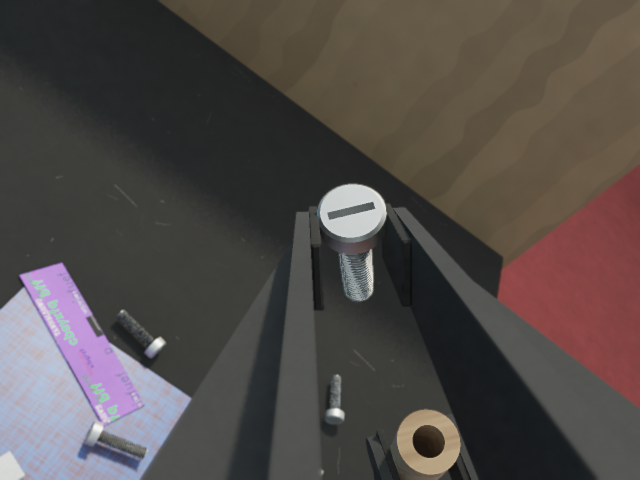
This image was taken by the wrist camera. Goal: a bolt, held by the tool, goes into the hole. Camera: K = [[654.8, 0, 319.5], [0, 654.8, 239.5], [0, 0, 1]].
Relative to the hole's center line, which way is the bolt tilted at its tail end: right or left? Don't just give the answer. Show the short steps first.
Tip at [358, 288]
30 mm back along its center line: [353, 229]
If it were straight, that would be at [364, 234]
The difference has a component of 12.9 px left
At about 4.39 px/mm, that's 12.9 / 4.39 = 2.9 mm
Its tail end leans asin(2.9 / 30) = 6° that way, so its tip points right
Final answer: Left
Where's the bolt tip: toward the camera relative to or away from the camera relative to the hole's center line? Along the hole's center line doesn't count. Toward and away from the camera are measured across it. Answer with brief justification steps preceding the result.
Tip at [358, 288], hole at [428, 441]
Gap along the axis ≈ 12.4 mm
Pushed straight in, it lands at [356, 306]
Its miss has a component of 105.8 px away from the camera
Scale that way ≈ 3.57 px/mm
Offset = 105.8 / 3.57 = 29.6 mm
Final answer: Away
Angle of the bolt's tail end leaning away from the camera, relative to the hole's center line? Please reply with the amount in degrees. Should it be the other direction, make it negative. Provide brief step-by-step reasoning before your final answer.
Tip at [358, 288]
30 mm back along its center line: [353, 229]
If it were straight, that would be at [364, 234]
The difference has a component of 2.2 px away from the camera
At about 3.89 px/mm, that's 2.2 / 3.89 = 0.6 mm
Its tail end leans asin(0.6 / 30) = 1° that way, so its tip points toward the camera
Final answer: 1
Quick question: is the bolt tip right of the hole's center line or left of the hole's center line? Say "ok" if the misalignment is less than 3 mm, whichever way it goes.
Left
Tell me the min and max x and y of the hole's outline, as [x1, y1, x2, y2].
[412, 424, 444, 458]
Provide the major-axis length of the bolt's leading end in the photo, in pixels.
29 px
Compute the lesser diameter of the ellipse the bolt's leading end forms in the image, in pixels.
26 px
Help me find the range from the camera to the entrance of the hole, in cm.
17.8 cm
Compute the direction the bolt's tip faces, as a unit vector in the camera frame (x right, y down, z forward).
[0.09, 0.51, 0.85]
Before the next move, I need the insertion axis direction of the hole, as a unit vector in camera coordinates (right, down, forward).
[0.01, 0.47, 0.88]
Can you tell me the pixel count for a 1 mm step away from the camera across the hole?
3.9
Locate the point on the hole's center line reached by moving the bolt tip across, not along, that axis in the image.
[435, 431]
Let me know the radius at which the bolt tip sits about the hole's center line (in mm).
41.2 mm
